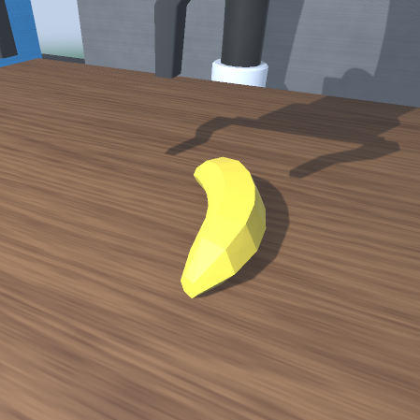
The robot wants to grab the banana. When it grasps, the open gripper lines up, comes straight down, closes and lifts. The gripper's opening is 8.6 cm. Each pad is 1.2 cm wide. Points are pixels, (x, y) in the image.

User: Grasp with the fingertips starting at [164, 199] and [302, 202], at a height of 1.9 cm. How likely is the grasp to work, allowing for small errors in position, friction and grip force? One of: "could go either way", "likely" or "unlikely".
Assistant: could go either way
